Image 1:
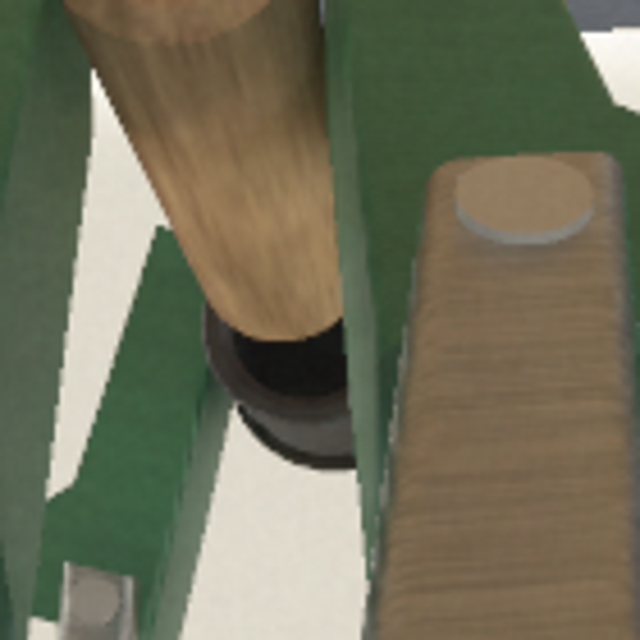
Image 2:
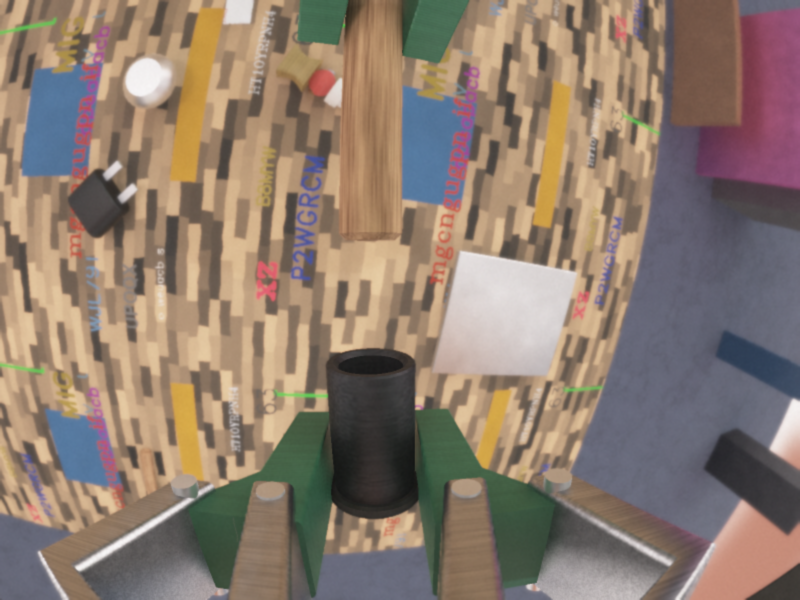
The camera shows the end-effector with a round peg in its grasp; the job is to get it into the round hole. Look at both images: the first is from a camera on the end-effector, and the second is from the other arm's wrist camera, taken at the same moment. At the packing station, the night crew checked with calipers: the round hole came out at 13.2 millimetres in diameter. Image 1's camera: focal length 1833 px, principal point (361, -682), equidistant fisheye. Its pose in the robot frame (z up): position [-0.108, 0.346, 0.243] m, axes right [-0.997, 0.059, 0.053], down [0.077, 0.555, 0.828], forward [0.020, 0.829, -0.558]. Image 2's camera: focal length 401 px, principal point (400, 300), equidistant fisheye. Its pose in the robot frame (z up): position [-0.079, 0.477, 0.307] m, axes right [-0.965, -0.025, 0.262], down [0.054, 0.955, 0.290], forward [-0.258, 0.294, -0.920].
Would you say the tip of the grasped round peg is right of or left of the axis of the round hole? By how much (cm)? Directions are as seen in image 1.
0.05 cm right

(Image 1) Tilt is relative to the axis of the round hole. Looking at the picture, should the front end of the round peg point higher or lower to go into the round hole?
higher

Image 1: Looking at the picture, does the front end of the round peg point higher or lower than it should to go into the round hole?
lower

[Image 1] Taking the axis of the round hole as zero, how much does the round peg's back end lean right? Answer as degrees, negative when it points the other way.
1.3

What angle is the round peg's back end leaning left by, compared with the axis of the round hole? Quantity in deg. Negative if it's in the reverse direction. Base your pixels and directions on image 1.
-1.3
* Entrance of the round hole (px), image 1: (305, 325)
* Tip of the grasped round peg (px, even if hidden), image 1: (282, 268)
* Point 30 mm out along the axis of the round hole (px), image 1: (266, 260)
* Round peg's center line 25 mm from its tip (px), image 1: (250, 171)
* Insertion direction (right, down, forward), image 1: [0.07, 0.65, 0.76]
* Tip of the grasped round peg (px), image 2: (370, 240)
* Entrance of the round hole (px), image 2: (370, 361)
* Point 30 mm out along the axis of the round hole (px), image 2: (367, 209)
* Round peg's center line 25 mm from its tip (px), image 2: (371, 116)
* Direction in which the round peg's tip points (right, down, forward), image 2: [0.00, 0.99, 0.12]
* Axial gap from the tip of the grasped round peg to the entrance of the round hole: 2.42 cm
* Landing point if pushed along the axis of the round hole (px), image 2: (372, 360)
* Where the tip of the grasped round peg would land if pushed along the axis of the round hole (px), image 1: (311, 319)

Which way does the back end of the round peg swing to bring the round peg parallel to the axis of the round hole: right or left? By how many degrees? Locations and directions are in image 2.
0.7° left

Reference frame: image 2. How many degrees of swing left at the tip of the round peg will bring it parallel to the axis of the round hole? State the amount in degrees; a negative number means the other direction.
-0.7

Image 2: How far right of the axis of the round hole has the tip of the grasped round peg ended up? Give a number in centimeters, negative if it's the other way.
0.05

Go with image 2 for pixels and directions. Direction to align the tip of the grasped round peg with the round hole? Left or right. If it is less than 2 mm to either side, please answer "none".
none
